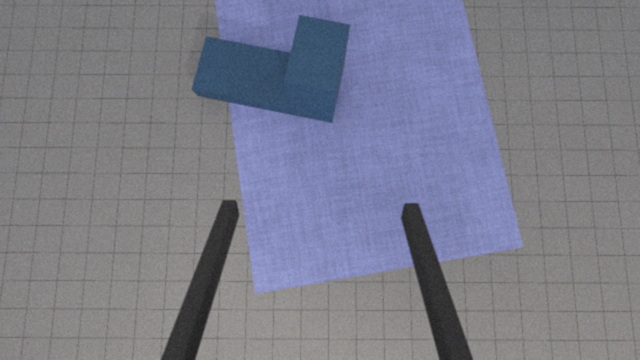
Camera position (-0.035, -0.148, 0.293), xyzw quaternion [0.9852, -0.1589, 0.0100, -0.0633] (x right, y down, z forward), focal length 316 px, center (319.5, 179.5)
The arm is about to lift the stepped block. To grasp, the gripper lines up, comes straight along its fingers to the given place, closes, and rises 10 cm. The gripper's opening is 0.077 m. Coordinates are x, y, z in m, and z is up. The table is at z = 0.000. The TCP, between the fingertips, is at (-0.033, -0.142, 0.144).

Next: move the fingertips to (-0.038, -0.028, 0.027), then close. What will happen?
A finger hits the stepped block on the way in.

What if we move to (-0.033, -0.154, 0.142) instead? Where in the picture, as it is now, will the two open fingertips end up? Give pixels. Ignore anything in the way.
(247, 231) and (409, 234)

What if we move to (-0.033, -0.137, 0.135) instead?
(240, 197) and (393, 199)
